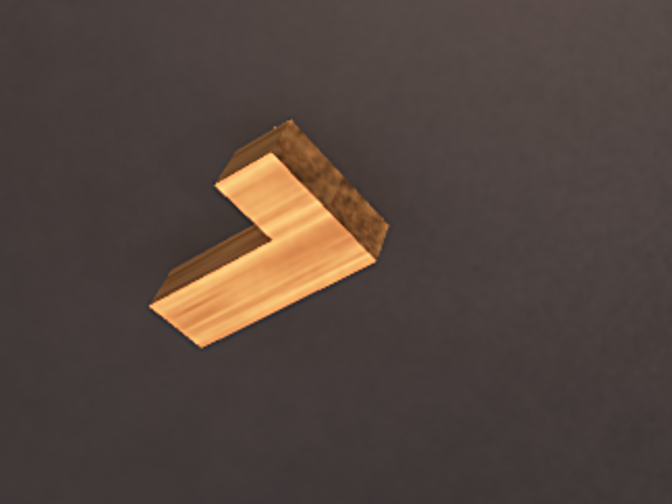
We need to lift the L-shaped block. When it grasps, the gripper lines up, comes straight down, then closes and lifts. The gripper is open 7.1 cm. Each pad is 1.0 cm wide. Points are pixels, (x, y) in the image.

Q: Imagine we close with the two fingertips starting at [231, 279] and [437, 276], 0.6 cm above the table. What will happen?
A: A finger hits the L-shaped block on the way in.
